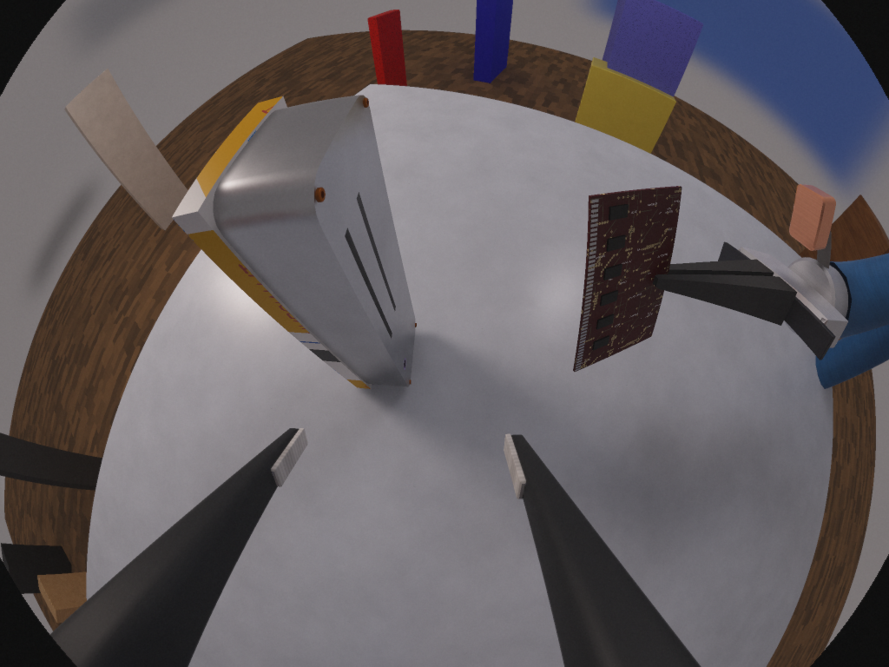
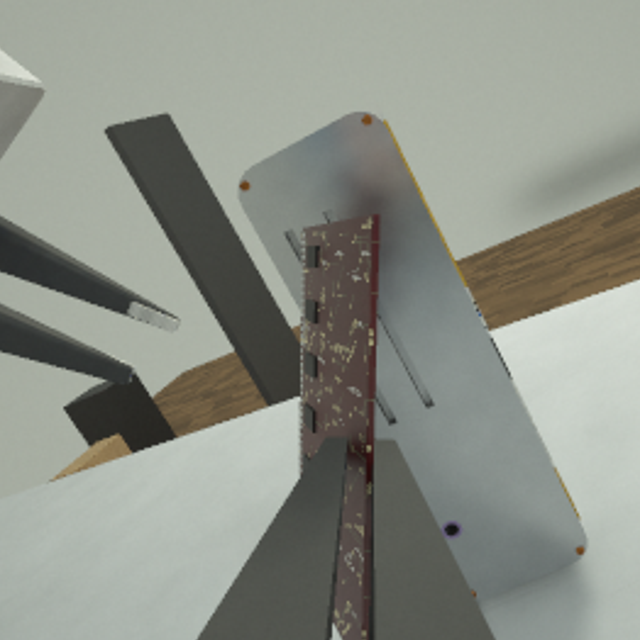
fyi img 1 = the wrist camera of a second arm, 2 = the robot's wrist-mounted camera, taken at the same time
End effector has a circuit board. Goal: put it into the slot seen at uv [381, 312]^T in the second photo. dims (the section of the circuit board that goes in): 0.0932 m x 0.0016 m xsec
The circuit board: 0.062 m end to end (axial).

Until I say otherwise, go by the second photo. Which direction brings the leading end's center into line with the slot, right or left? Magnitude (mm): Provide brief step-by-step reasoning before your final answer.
Leading end at (302, 393), slot at (381, 312)
Gap along the axis ≈ 94.2 mm
Pushed straight in, it lands at (330, 310)
Its miss has a component of 50.6 px left
Scale that way ≈ 2.39 px/mm
Offset = 50.6 / 2.39 = 21.2 mm
So: 21.2 mm right

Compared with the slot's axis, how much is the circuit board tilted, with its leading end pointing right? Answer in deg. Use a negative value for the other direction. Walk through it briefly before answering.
Leading end at (302, 393)
50 mm back along its center line: (352, 438)
If it were straight, that would be at (273, 480)
The difference has a component of 78.5 px right
At about 4.69 px/mm, that's 78.5 / 4.69 = 16.7 mm
Its rear end leans asin(16.7 / 50) = 20° that way, so its leading end points left
So: -20

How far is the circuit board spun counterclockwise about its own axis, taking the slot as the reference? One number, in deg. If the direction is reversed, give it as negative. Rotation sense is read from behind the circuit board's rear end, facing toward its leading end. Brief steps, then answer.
Across its leading end, its midline runs from (300, 543) to (304, 236)
Matched to the slot, that would run from (373, 515) to (223, 256)
So it's rolled about 30° clockwise
So: -30

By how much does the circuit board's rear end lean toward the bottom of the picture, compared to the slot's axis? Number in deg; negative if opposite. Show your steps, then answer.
Leading end at (302, 393)
50 mm back along its center line: (352, 438)
If it were straight, that would be at (273, 480)
The difference has a component of 35.1 px toward the top of the picture
At about 4.25 px/mm, that's 35.1 / 4.25 = 8.3 mm
Its rear end leans asin(8.3 / 50) = 10° that way, so its leading end points toward the bottom of the picture
So: -10
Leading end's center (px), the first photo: (583, 299)
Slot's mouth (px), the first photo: (380, 266)
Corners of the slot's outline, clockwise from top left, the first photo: (359, 191), (395, 306), (395, 311), (356, 199)
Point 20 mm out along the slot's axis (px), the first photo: (421, 267)
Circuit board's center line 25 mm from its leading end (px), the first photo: (622, 285)
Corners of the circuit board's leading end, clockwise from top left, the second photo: (302, 236), (307, 236), (303, 542), (297, 543)
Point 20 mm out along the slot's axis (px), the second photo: (380, 325)
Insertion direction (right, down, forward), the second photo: [0.03, -0.28, 0.96]
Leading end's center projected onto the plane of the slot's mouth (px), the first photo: (369, 288)

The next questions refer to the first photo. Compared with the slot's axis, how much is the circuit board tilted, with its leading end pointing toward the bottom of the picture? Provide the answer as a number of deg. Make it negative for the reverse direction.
18
